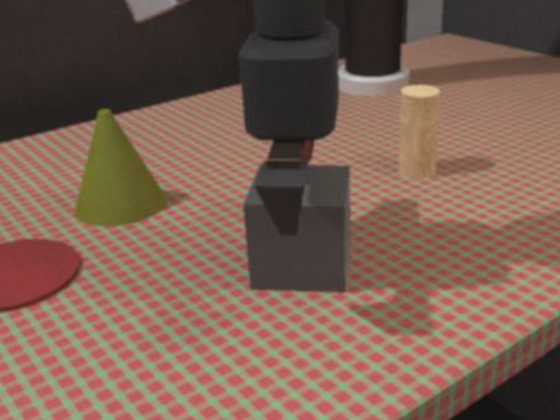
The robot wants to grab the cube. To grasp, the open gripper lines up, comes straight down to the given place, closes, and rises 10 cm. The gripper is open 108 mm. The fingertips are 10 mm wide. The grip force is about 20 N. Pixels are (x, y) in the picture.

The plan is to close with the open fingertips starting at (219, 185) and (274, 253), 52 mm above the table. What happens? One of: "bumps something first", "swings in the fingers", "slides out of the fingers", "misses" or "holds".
slides out of the fingers
